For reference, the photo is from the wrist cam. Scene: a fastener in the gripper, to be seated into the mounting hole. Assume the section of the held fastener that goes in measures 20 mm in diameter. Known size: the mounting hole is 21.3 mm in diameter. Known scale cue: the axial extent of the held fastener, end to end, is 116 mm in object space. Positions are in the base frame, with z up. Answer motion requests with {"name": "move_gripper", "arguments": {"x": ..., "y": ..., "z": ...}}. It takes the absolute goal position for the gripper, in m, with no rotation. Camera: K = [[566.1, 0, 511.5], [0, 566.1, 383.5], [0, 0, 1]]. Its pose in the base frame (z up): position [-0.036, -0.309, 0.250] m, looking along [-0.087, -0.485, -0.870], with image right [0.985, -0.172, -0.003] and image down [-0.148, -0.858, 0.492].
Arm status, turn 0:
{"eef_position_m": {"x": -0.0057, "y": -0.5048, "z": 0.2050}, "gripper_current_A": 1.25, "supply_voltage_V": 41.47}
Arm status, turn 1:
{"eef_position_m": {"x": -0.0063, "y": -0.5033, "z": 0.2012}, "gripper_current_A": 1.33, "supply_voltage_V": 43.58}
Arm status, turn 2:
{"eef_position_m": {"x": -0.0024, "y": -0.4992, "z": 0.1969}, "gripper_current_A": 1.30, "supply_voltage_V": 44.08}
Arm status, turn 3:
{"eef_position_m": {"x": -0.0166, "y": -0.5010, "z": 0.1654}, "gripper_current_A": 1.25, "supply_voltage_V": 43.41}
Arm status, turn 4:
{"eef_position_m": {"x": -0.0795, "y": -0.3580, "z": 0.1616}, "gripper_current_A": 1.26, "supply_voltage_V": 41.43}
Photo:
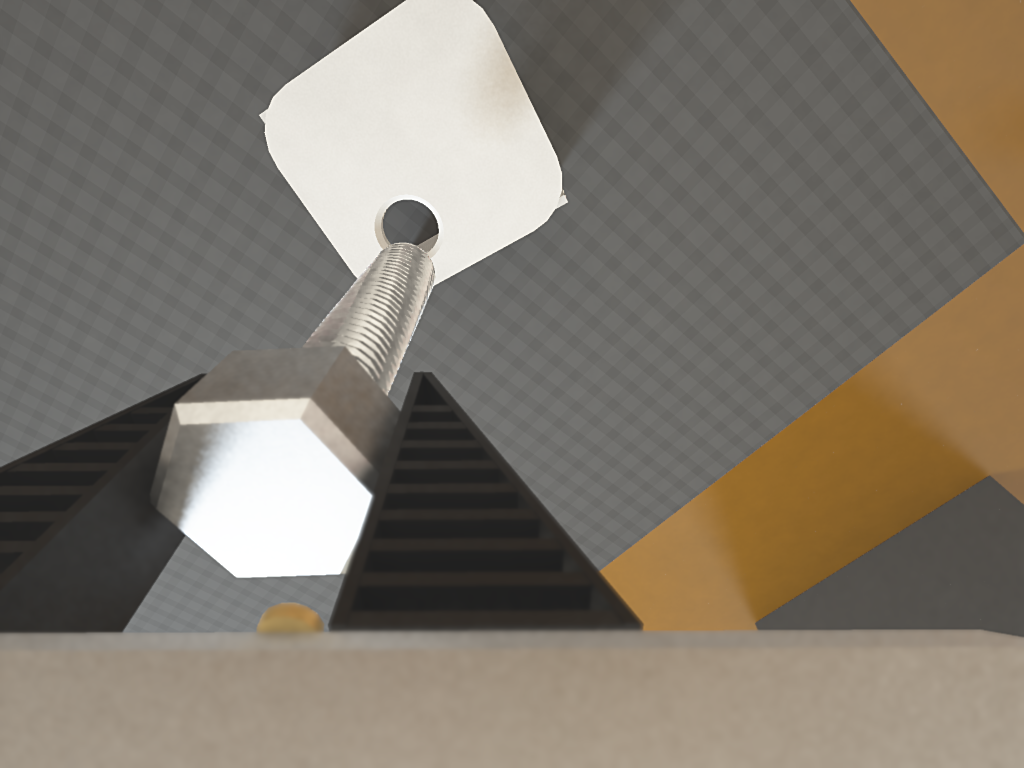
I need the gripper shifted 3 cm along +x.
{"name": "move_gripper", "arguments": {"x": -0.0495, "y": -0.3580, "z": 0.1616}}
